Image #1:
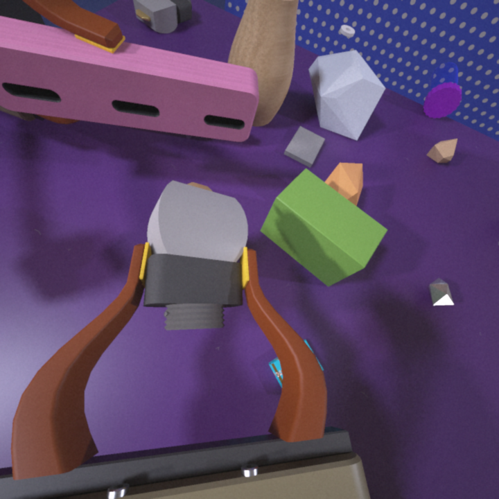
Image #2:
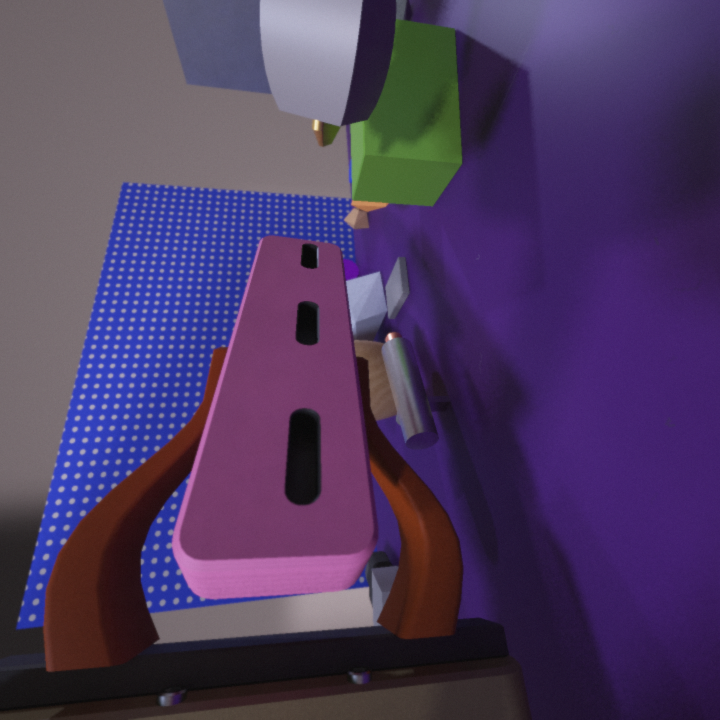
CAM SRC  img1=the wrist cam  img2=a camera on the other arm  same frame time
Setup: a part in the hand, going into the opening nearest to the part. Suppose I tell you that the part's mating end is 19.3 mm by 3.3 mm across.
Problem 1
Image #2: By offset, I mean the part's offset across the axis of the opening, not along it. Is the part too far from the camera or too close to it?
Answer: Too close to the camera, by 12.2 mm.

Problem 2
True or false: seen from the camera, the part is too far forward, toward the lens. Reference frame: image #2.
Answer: True

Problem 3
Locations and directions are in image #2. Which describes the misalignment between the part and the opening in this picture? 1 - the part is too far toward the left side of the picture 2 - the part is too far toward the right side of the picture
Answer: 2

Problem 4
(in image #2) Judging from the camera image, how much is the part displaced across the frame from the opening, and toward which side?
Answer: 1.8 mm toward the right
